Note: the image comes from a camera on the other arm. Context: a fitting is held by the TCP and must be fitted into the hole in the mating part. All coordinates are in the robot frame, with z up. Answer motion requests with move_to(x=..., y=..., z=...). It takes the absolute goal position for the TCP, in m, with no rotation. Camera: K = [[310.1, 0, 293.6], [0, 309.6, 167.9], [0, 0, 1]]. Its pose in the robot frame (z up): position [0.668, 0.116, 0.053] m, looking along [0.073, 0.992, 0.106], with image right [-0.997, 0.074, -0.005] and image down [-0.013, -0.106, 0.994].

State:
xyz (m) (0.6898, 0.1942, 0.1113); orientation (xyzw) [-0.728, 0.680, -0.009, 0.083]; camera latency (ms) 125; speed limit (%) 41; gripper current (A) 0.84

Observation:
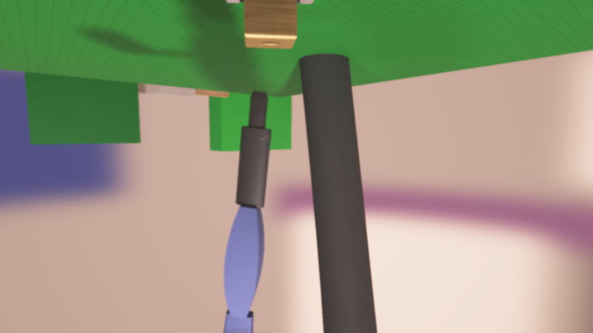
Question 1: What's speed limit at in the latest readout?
41%
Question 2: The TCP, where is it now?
(0.6898, 0.1942, 0.1113)
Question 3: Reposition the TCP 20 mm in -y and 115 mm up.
move_to(x=0.6898, y=0.1742, z=0.2263)
